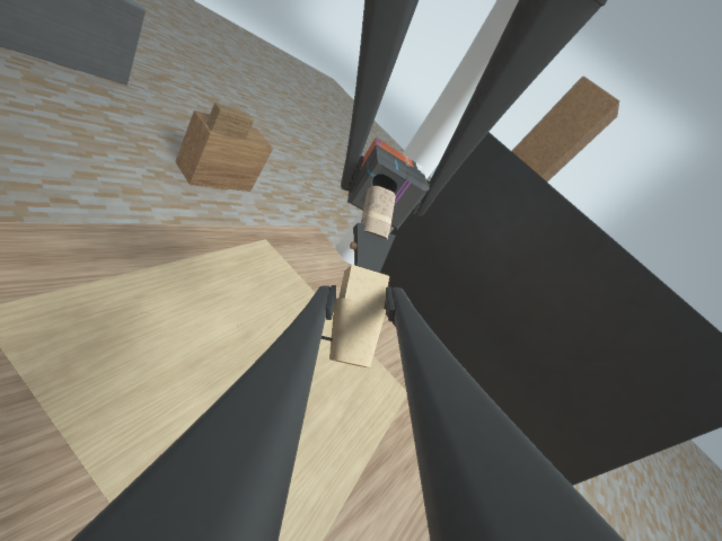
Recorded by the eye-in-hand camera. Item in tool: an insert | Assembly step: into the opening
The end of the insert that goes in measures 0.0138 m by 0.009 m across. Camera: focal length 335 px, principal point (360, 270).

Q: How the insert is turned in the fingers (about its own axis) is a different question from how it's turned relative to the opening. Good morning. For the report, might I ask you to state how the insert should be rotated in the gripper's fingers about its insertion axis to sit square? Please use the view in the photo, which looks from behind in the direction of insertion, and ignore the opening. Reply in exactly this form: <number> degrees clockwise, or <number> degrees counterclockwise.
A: 21.0 degrees counterclockwise

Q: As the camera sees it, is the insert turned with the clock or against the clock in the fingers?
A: with

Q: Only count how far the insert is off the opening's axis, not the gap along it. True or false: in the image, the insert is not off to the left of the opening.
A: False

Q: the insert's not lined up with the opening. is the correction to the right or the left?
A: to the right

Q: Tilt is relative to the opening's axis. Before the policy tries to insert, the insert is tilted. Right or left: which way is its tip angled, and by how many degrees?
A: Right, 13.1 degrees

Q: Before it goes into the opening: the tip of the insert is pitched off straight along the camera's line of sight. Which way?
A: Toward the lens

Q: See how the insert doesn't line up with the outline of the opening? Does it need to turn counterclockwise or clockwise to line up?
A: clockwise

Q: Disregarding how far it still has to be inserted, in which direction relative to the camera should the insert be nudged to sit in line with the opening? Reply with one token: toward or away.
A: away

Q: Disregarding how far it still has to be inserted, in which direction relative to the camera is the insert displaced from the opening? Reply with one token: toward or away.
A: toward

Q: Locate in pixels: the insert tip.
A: (381, 193)

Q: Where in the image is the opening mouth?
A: (384, 184)

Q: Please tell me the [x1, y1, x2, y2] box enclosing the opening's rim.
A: [372, 174, 396, 194]

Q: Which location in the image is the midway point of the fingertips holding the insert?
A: (360, 291)

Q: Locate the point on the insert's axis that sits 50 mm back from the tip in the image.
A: (362, 293)

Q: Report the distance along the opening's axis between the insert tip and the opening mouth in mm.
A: 29.1 mm

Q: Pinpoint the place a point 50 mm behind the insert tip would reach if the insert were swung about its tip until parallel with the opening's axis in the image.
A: (386, 254)

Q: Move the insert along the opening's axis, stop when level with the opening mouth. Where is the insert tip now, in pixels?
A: (379, 169)
